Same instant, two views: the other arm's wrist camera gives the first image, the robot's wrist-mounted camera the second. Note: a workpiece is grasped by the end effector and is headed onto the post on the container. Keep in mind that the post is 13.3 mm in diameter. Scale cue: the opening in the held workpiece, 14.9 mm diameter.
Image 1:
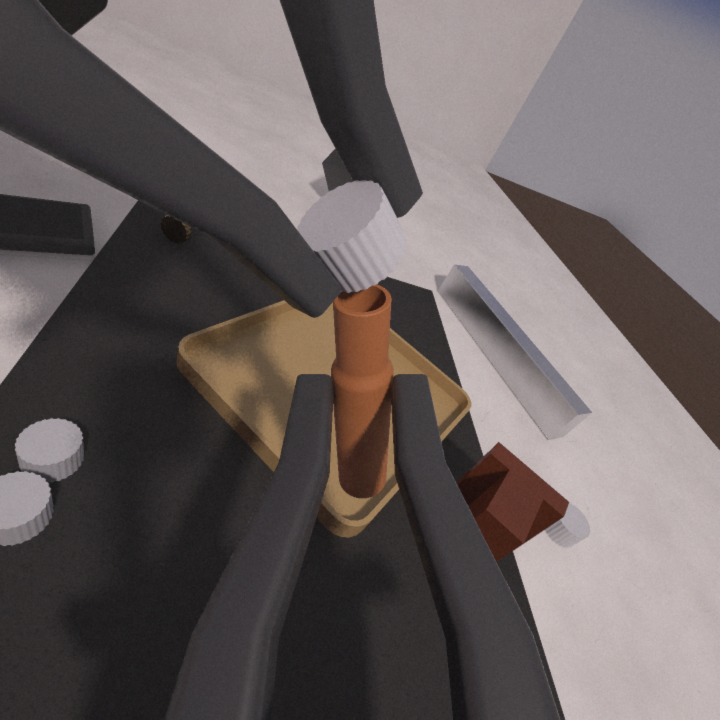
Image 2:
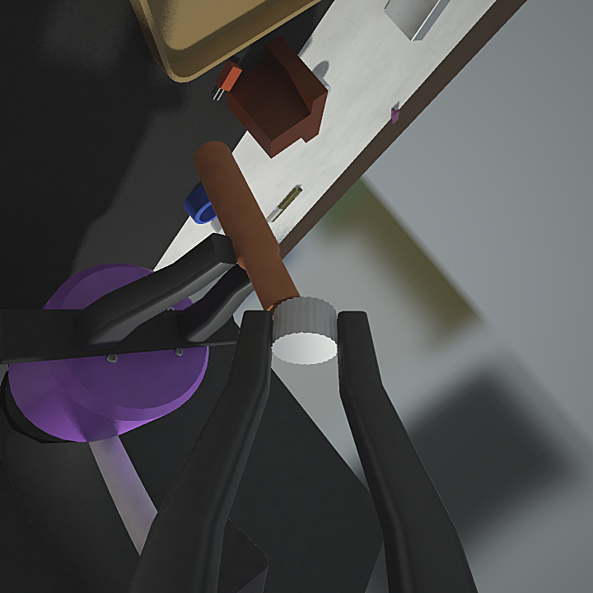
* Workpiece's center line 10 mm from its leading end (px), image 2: x=304, y=342
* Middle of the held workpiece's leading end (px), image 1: x=365, y=257
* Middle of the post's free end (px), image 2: x=283, y=306
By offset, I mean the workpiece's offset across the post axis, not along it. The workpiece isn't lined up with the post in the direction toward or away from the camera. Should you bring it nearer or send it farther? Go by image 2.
Farther
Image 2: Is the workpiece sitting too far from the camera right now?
No
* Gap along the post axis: 7.0 mm
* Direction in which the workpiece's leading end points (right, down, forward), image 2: [0.02, -0.79, 0.61]
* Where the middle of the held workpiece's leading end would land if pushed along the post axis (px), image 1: x=364, y=283
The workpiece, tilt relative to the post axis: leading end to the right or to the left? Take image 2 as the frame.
Right
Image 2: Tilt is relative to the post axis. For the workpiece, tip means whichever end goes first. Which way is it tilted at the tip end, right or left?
right
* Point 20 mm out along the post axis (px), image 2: x=309, y=359
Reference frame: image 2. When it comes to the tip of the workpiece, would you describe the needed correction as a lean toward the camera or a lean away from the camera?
Toward
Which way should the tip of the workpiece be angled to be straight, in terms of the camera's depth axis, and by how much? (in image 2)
Toward the camera, 17°
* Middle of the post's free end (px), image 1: x=361, y=297
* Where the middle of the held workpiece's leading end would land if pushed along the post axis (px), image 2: x=296, y=297
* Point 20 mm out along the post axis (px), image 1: x=361, y=212
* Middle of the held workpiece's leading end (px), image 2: x=305, y=315
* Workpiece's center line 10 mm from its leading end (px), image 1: x=343, y=223
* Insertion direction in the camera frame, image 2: [-0.42, -0.82, 0.39]
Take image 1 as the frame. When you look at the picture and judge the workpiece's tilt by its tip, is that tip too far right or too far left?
The tip is too far right.
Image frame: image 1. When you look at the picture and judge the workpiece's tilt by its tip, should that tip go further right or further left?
The tip should go further left.
